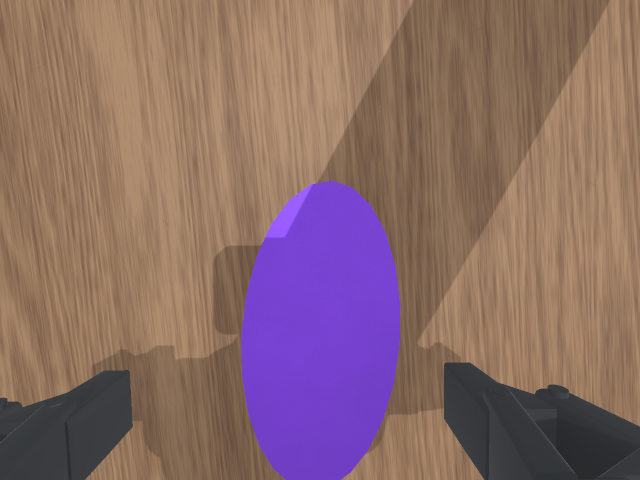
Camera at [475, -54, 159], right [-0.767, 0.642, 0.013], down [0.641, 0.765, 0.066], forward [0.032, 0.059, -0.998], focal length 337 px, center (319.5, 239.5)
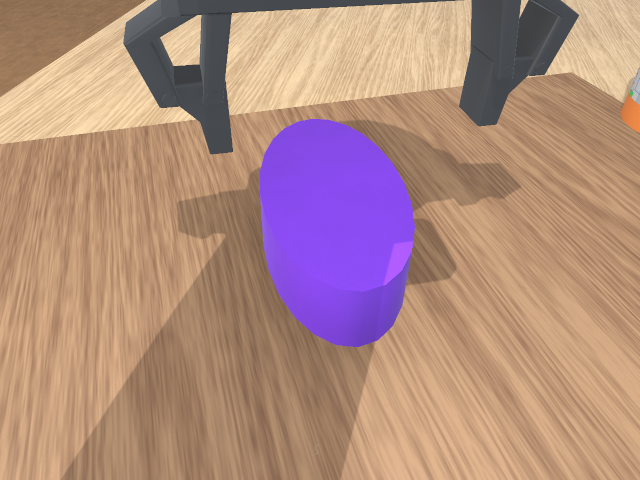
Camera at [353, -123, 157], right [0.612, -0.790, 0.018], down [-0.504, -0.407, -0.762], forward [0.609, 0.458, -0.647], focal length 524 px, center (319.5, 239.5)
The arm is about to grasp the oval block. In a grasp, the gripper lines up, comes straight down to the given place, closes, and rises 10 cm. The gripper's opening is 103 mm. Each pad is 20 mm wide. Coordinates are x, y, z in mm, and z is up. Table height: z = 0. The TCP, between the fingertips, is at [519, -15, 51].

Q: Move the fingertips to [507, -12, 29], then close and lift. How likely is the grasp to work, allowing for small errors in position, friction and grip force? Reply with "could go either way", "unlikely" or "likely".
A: could go either way
